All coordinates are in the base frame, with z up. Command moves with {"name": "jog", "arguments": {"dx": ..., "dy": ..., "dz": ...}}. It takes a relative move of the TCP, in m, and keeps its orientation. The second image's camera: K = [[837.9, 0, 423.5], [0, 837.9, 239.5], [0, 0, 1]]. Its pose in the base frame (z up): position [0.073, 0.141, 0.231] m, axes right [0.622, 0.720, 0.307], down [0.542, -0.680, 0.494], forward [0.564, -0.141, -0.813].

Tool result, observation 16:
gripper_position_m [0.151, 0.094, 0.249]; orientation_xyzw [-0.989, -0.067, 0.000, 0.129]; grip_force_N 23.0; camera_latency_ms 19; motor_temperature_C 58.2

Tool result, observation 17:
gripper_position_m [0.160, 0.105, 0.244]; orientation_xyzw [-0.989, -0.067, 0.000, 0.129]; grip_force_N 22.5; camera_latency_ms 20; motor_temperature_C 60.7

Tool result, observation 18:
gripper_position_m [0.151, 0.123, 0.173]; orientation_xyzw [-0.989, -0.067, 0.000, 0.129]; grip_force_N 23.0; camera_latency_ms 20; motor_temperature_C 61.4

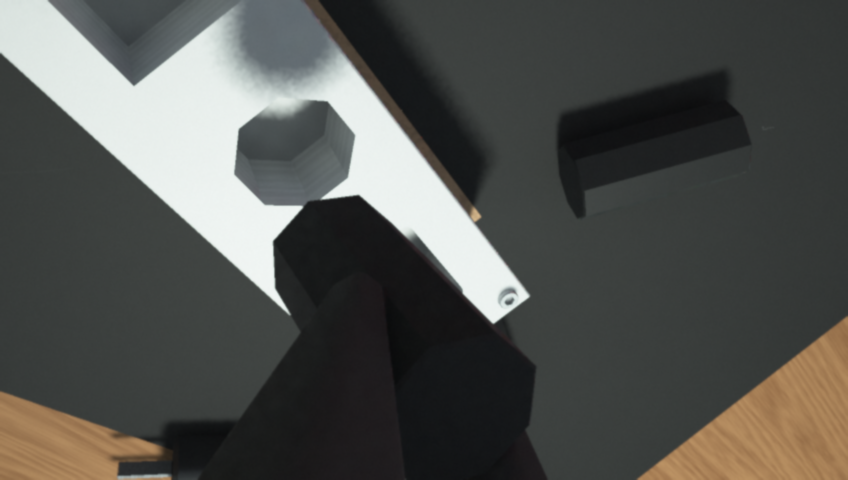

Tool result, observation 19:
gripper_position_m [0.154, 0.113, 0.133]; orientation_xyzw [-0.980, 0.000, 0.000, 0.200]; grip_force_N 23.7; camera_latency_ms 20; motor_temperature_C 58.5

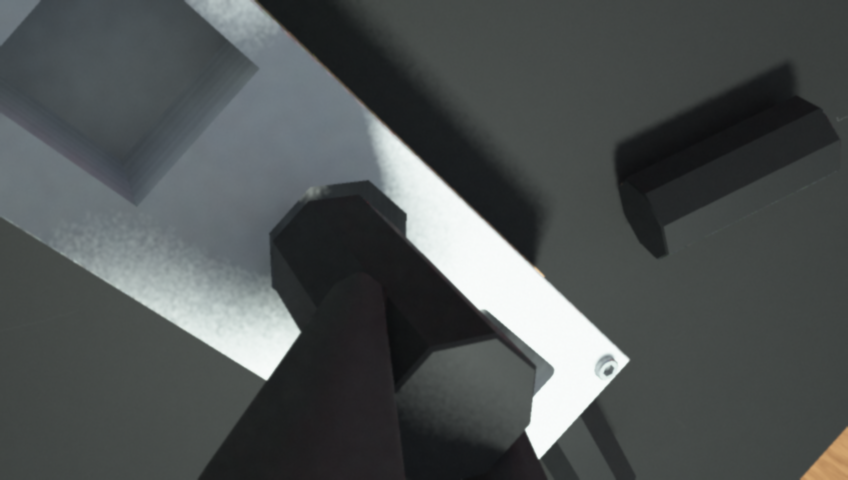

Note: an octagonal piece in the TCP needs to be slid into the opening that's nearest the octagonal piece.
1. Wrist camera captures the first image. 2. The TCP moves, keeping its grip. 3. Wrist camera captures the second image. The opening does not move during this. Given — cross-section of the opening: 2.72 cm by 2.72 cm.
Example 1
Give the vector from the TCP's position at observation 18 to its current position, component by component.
[0.003, -0.010, -0.040]
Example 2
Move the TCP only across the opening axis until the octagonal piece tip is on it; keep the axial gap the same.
{"name": "jog", "arguments": {"dx": 0.001, "dy": 0.001, "dz": 0.000}}
